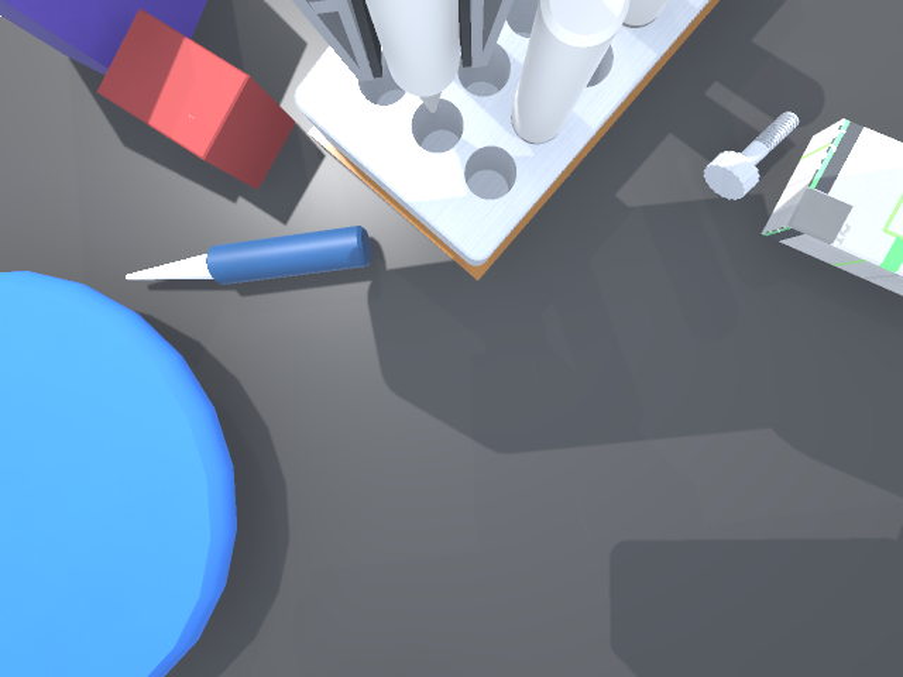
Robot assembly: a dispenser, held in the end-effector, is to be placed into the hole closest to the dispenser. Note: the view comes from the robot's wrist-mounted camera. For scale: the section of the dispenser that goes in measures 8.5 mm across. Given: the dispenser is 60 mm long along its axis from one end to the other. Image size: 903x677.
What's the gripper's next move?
It's lined up and straight, so guide it straight in.
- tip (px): (432, 108)
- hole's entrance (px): (437, 125)
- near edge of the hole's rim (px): (442, 152)
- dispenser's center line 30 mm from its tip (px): (417, 24)
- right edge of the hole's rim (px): (463, 120)
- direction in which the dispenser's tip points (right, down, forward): [0.03, -0.11, 0.99]
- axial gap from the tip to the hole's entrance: 6.5 mm
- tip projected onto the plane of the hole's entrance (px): (435, 120)
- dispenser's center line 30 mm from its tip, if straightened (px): (417, 22)
